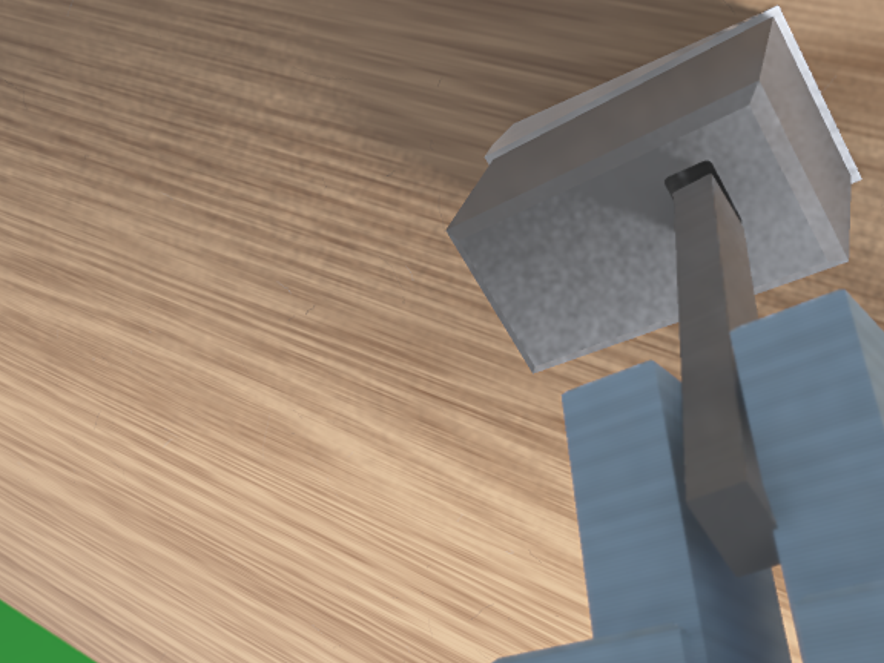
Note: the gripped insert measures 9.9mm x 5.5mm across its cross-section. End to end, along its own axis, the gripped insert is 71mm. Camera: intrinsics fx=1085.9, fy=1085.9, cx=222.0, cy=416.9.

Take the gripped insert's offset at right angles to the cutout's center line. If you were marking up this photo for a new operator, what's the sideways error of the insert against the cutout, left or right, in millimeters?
Right, 1.0 mm
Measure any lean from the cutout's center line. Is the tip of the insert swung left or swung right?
It's swung left.
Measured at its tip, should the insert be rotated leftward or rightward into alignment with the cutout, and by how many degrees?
Rightward, 7.6°
